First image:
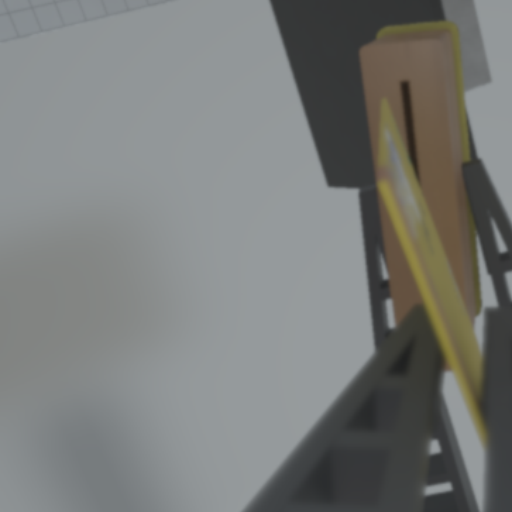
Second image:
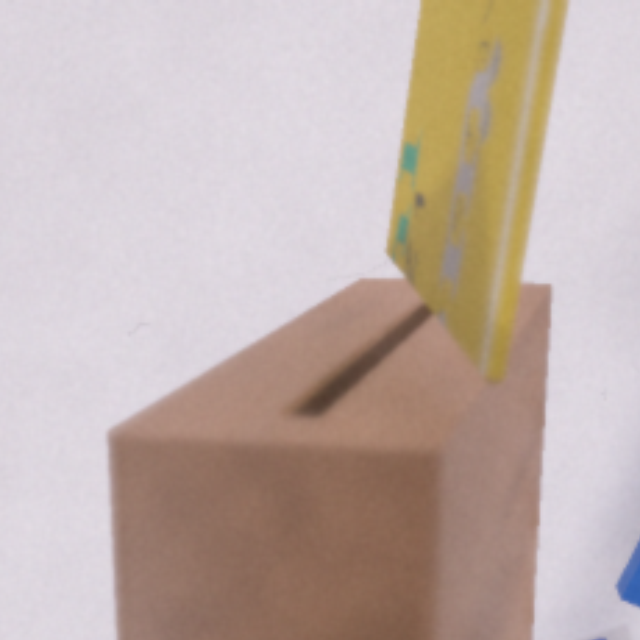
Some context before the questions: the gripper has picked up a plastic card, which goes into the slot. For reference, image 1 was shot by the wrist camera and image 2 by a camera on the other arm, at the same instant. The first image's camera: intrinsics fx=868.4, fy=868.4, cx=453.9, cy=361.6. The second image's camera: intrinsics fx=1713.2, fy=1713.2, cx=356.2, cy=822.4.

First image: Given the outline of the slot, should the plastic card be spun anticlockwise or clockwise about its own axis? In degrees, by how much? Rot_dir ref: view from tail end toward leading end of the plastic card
clockwise, 14.6°
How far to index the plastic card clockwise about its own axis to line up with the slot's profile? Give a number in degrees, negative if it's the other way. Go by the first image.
14.6
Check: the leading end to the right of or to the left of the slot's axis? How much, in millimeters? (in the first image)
right, 3 mm
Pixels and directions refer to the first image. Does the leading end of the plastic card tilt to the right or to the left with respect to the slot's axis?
left
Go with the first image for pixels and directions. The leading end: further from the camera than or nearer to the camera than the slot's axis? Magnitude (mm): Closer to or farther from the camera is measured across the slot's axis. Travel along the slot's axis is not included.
0 mm
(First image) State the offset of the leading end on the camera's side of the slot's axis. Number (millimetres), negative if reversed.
0
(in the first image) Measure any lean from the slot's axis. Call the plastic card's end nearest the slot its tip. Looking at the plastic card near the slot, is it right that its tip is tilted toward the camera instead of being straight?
No
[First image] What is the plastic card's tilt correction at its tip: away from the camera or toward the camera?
The tip needs 3.7° toward the camera.
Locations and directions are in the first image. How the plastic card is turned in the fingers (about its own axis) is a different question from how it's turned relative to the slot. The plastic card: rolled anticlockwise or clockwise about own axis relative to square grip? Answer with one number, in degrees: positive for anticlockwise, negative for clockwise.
21.6
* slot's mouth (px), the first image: (419, 220)
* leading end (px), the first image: (432, 228)
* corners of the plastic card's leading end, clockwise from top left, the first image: (384, 106), (388, 104), (476, 337), (472, 338)
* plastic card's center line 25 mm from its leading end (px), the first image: (440, 261)
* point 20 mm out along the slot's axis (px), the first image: (410, 248)
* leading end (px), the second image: (430, 305)
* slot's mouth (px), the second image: (388, 338)
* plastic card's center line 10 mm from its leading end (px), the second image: (456, 134)
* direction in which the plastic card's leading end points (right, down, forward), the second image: [-0.14, 0.91, 0.40]
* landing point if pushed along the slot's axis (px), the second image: (429, 343)
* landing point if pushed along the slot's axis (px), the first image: (433, 225)
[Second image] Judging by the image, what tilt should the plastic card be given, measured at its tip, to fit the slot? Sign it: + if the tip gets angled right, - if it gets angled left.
7.2°
